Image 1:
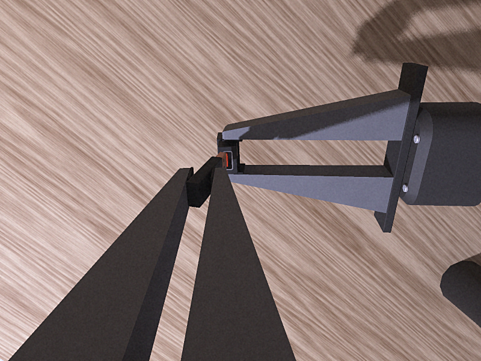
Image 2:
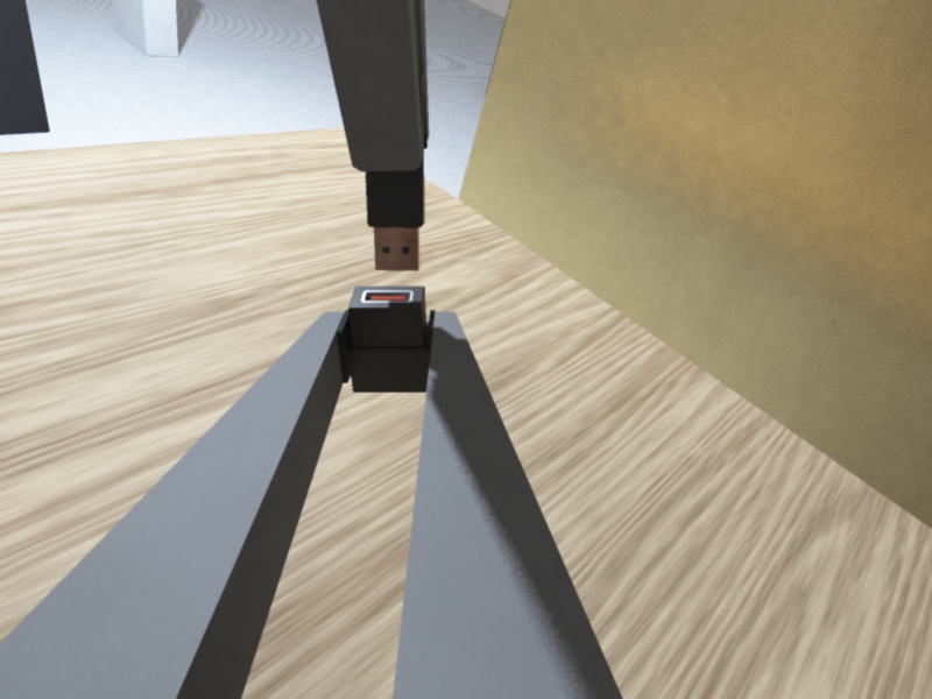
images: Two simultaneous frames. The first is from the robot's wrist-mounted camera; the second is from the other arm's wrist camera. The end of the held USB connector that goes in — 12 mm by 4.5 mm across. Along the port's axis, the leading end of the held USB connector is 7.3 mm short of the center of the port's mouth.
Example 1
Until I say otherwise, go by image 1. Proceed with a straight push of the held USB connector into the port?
No. Swing the held USB connector's tail end 16° right, pivoting on its tip. Shift the held USB connector 3.1 mm right and 2.7 mm to the far side. Then push it straight in.
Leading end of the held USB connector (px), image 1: [223, 160]
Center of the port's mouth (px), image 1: [227, 160]
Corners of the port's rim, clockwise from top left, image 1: [223, 152], [231, 151], [232, 168], [224, 169]
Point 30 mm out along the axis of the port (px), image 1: [226, 179]
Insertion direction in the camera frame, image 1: [0.00, -0.44, 0.90]
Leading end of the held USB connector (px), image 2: [397, 269]
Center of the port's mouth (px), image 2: [387, 296]
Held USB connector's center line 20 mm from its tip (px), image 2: [395, 195]
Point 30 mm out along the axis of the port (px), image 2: [378, 193]
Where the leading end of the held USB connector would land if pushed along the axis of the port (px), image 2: [399, 291]
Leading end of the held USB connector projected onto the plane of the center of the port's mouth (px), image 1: [223, 156]
